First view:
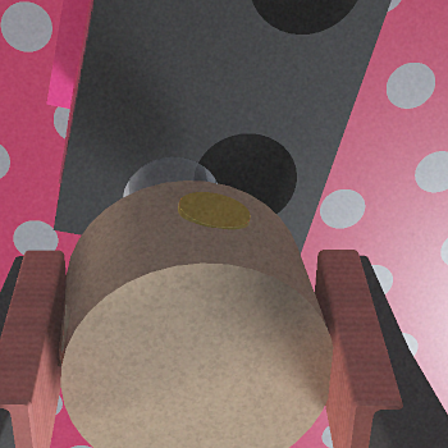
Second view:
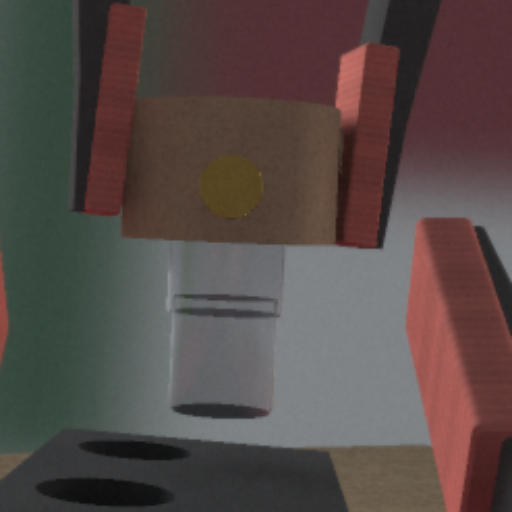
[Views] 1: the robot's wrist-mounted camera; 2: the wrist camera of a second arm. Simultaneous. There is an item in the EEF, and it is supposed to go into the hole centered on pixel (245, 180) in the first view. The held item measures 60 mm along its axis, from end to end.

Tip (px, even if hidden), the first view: [171, 199]
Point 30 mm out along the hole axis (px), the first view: [260, 254]
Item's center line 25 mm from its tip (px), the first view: [180, 261]
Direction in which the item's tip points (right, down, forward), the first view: [-0.06, -0.53, 0.85]
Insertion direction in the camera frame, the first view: [-0.02, -0.55, 0.84]
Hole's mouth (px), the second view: [135, 449]
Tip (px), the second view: [220, 410]
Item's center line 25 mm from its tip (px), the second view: [225, 285]
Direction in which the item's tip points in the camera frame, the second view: [-0.04, 1.00, 0.02]
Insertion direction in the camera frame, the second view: [-0.08, 1.00, -0.01]
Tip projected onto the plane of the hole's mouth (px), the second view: [217, 454]
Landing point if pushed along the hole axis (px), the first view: [170, 180]
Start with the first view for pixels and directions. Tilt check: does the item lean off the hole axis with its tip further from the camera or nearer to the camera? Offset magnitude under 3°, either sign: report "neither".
neither
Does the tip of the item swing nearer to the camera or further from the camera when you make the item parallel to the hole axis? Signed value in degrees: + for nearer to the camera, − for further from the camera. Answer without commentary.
1
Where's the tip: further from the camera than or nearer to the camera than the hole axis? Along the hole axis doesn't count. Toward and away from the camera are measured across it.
Nearer
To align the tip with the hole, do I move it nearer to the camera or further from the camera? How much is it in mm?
2.7 mm further
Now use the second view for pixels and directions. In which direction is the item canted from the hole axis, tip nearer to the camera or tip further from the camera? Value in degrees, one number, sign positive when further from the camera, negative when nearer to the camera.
2
